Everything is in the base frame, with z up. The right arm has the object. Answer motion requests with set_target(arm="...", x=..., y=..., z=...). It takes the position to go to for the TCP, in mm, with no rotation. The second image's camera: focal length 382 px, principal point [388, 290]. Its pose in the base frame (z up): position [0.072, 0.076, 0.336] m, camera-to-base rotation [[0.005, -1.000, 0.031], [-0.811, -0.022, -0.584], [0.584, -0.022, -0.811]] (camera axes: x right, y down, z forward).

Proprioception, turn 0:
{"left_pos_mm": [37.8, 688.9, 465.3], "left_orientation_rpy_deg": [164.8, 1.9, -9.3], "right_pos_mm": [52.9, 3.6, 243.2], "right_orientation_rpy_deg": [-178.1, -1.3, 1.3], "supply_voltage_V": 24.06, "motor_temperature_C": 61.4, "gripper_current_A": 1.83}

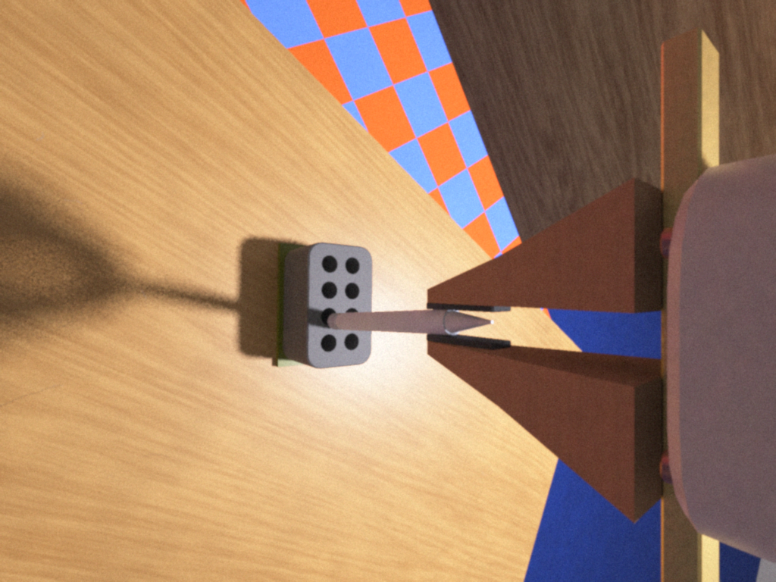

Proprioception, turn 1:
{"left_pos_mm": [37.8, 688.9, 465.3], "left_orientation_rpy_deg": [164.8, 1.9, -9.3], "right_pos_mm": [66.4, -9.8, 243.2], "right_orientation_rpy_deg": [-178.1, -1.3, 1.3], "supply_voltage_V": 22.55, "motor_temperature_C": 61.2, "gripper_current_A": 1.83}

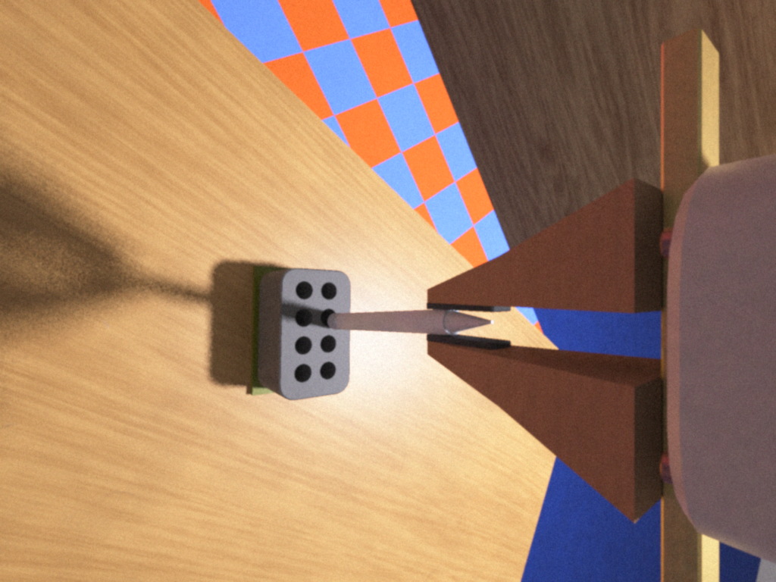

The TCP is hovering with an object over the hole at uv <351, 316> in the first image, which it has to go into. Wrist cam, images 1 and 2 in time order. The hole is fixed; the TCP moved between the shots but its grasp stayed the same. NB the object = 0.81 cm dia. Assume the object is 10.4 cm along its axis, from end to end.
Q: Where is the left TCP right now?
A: [37.8, 688.9, 465.3]
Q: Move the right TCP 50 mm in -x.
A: set_target(arm="right", x=16.4, y=-9.8, z=243.2)
